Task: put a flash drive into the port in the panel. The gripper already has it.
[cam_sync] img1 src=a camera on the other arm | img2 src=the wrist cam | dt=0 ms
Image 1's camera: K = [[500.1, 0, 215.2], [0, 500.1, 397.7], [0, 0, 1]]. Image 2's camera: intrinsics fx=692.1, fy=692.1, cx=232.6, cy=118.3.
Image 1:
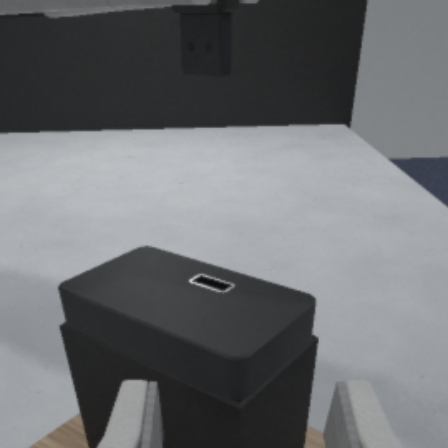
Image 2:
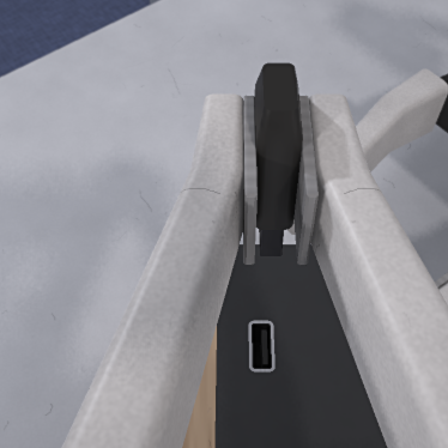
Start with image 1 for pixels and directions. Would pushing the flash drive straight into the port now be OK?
Yes. It's lined up and straight, so slide it straight in.
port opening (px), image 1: (211, 283)
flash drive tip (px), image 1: (206, 74)
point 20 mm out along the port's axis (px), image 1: (210, 218)
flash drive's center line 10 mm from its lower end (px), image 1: (205, 23)
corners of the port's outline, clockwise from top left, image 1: (190, 281), (201, 275), (233, 285), (223, 291)
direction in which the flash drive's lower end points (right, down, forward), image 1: [0.02, 0.78, 0.62]
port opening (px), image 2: (261, 345)
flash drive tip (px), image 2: (269, 232)
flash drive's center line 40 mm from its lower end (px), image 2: (279, 98)
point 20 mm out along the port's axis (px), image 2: (264, 310)
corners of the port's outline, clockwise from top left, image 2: (251, 323), (270, 323), (272, 368), (252, 368)
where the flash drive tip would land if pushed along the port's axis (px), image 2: (261, 345)
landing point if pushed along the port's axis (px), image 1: (211, 283)
